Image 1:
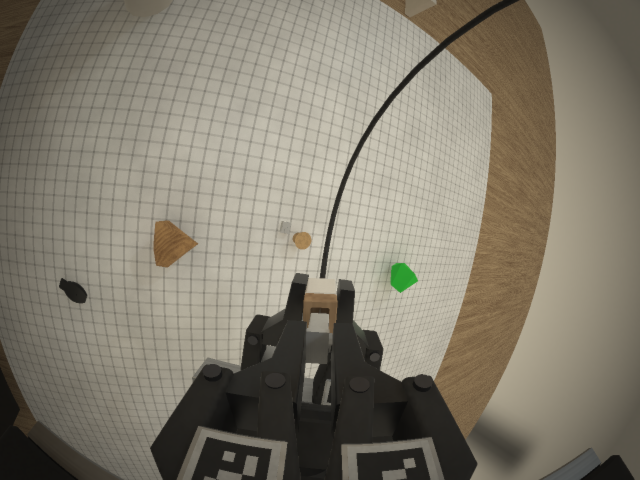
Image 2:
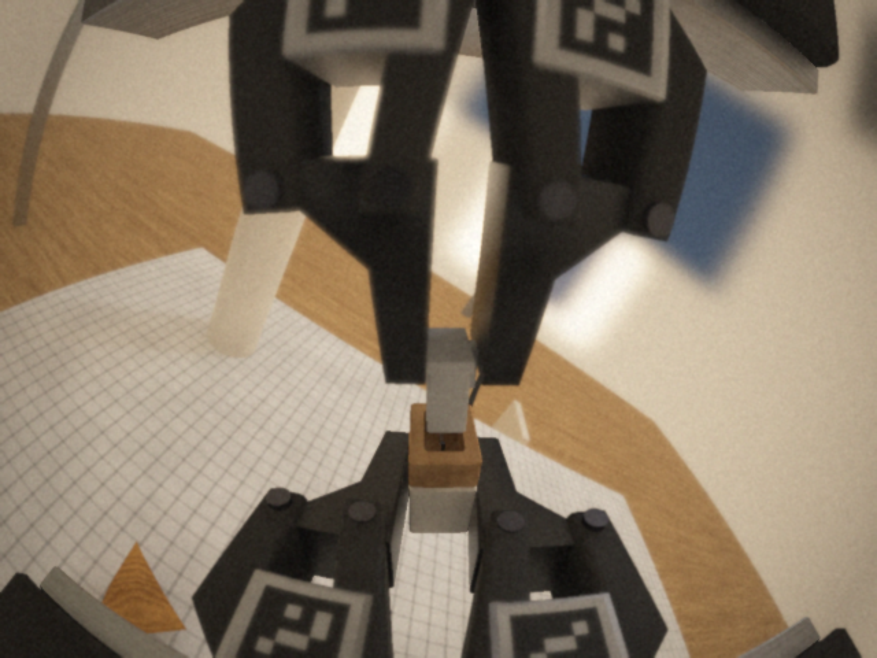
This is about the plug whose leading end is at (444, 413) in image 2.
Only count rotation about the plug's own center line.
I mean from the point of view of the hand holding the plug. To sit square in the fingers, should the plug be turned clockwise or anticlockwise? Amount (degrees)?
0.0 degrees
